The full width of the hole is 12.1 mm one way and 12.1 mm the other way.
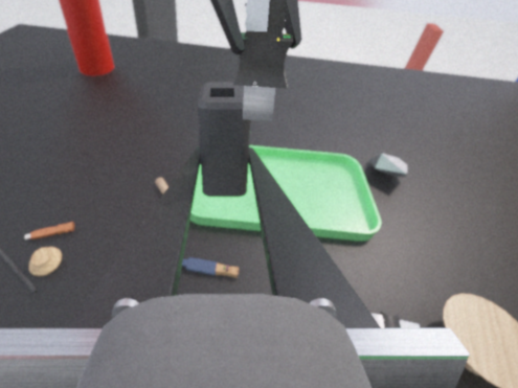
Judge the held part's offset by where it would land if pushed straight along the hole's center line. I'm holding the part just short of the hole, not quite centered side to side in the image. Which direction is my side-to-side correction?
Leftward.
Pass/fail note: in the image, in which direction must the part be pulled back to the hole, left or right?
Left
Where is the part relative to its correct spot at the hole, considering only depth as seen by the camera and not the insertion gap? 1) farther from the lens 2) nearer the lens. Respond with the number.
2
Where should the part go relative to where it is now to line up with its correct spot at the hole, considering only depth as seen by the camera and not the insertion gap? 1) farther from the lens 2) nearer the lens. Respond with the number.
1
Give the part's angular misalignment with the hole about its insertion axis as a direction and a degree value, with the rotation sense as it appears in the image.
clockwise 10 deg
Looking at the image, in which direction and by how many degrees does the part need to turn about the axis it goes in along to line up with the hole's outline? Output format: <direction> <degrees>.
counterclockwise 10
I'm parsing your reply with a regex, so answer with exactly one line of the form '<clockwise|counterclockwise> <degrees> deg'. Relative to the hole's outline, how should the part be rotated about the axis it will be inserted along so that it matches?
counterclockwise 10 deg
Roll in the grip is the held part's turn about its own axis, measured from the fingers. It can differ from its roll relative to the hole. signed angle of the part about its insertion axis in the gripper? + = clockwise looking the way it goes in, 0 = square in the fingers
+32°
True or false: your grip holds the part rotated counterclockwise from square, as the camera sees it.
False
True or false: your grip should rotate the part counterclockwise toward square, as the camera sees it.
True
